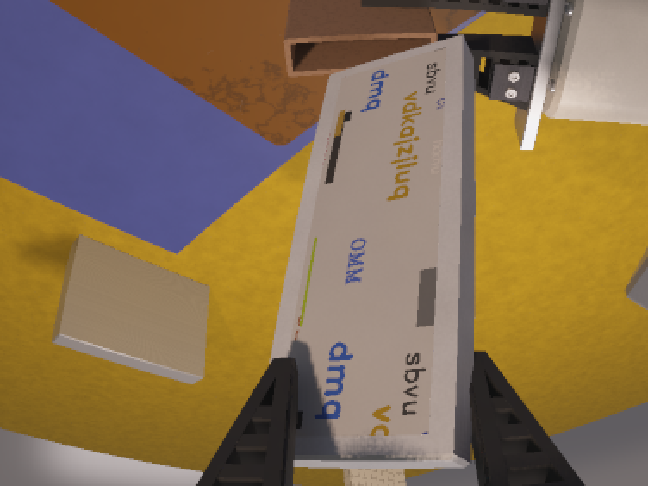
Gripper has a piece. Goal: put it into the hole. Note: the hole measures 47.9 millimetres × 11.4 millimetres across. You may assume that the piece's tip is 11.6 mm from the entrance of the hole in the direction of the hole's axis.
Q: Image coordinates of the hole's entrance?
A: (361,53)

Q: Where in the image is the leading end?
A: (400,64)

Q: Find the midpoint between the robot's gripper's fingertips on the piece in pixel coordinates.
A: (379,367)

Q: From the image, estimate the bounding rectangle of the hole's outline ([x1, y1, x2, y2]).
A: [289, 37, 431, 71]

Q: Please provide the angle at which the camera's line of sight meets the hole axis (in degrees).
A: 31°

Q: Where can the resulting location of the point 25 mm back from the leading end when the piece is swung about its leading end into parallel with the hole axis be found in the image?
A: (408,109)

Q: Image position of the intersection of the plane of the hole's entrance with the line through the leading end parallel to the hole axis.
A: (397,46)

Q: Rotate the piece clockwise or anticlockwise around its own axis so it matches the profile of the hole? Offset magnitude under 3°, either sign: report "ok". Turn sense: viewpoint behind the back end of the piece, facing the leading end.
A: clockwise

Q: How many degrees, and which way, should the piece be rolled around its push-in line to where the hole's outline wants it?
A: 26° clockwise.

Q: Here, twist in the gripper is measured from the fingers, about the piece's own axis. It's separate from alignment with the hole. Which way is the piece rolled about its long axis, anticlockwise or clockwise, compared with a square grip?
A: anticlockwise

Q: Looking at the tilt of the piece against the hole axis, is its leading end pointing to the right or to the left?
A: right

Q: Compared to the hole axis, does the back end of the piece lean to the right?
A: no

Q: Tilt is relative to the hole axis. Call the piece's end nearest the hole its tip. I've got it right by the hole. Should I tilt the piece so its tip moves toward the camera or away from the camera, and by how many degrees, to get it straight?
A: Tip away from the camera, 7°

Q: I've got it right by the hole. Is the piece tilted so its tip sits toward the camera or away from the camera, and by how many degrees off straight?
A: Tip toward the camera, 7°
